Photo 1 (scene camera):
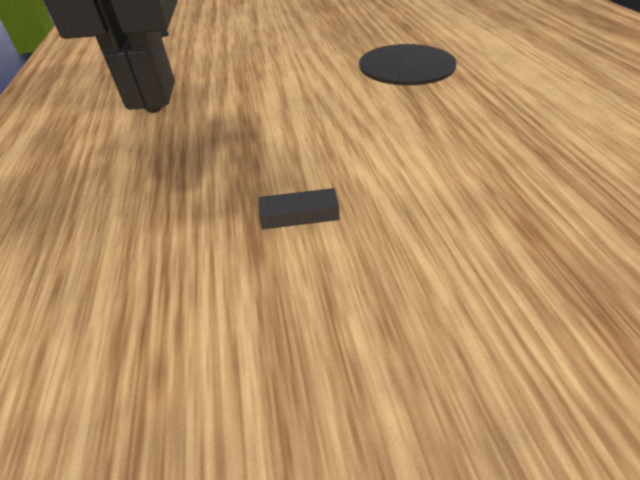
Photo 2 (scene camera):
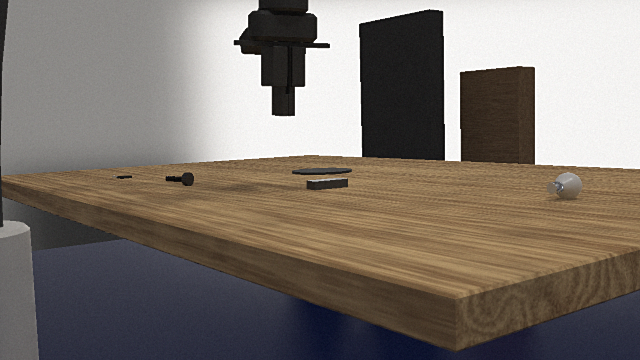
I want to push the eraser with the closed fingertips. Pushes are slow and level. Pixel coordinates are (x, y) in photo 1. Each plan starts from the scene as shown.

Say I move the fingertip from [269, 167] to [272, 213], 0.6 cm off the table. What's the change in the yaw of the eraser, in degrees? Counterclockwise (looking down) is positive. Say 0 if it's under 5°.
48

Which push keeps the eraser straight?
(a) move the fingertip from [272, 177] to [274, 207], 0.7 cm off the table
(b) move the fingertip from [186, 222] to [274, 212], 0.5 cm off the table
(b)

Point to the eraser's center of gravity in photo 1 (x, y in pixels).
[298, 208]

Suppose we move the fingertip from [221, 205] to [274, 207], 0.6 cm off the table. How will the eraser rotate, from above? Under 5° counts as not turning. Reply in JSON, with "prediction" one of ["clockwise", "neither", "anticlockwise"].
{"prediction": "neither"}

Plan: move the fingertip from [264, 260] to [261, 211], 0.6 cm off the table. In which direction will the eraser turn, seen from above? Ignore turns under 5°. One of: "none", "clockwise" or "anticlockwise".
clockwise

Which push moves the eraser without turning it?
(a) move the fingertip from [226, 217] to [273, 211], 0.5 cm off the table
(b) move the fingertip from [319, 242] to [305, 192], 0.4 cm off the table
(a)
